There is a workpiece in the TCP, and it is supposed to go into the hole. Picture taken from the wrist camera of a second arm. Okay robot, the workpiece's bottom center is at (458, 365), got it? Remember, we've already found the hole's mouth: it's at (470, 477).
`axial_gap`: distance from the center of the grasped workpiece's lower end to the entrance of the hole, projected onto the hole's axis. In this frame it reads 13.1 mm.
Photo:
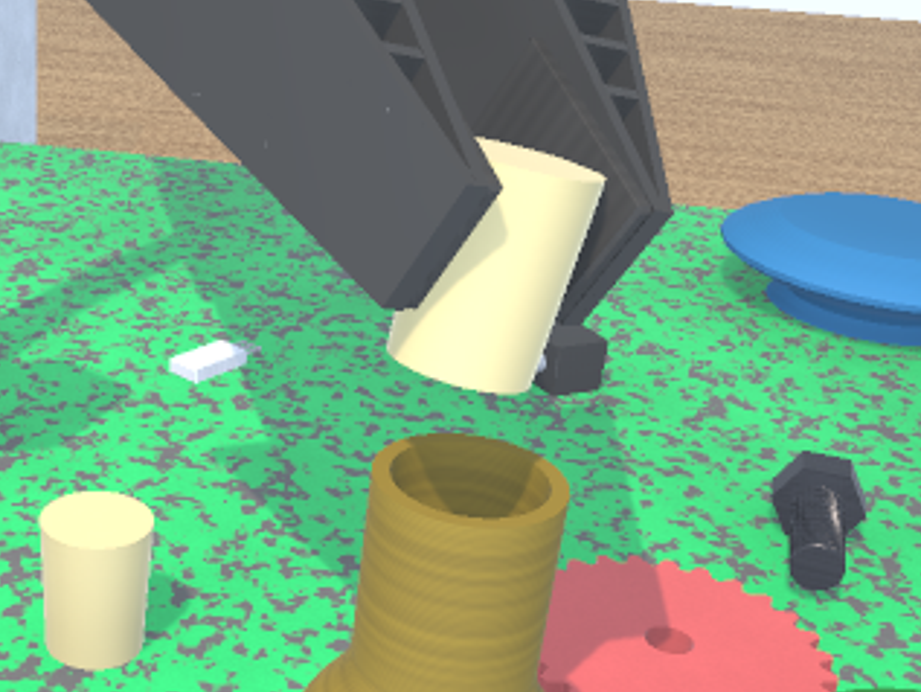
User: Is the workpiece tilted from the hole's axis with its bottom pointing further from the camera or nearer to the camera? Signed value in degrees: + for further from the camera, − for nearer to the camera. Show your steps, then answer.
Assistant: If it were straight, the workpiece would be seen about 67° from end-on
It's seen about 75° from end-on
Its upper end leans 75 - 67 = 8° further from the camera, so its bottom points nearer to the camera
So: -8
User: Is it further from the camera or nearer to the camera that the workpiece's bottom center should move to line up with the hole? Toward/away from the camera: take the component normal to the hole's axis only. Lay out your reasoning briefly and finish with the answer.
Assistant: Bottom at (458, 365), hole at (470, 477)
Gap along the axis ≈ 13.1 mm
Pushed straight in, it lands at (443, 467)
Its miss has a component of 6.0 px further from the camera
Scale that way ≈ 3.98 px/mm
Offset = 6.0 / 3.98 = 1.5 mm
So: nearer
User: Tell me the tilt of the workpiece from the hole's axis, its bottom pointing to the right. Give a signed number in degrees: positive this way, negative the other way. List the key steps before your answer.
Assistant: Bottom at (458, 365)
20 mm back along its center line: (509, 193)
If it were straight, that would be at (482, 194)
The difference has a component of 26.5 px to the right
At about 9.46 px/mm, that's 26.5 / 9.46 = 2.8 mm
Its upper end leans asin(2.8 / 20) = 8° that way, so its bottom points to the left
So: -8
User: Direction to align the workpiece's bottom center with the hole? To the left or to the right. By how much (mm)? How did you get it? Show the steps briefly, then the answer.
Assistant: Bottom at (458, 365), hole at (470, 477)
Gap along the axis ≈ 13.1 mm
Pushed straight in, it lands at (443, 467)
Its miss has a component of 27.4 px to the left
Scale that way ≈ 8.75 px/mm
Offset = 27.4 / 8.75 = 3.1 mm
So: 3.1 mm right
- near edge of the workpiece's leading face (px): (456, 385)
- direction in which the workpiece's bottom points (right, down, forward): [-0.22, 0.92, 0.33]
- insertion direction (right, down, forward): [-0.05, 0.90, 0.44]
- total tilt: 11 degrees
